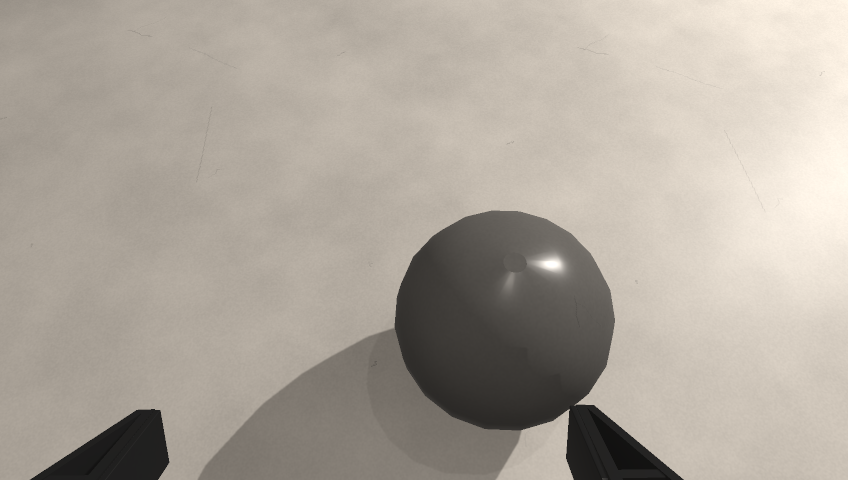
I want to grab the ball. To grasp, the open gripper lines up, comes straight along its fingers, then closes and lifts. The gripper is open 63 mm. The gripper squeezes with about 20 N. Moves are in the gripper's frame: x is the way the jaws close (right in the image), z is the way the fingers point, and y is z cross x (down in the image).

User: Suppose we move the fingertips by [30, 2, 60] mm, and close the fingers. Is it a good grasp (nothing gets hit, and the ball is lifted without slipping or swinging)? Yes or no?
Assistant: Yes

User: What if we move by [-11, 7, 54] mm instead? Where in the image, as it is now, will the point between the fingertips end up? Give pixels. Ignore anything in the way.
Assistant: [346, 327]

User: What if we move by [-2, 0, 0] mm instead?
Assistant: [355, 434]

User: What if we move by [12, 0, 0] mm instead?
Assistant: [444, 433]
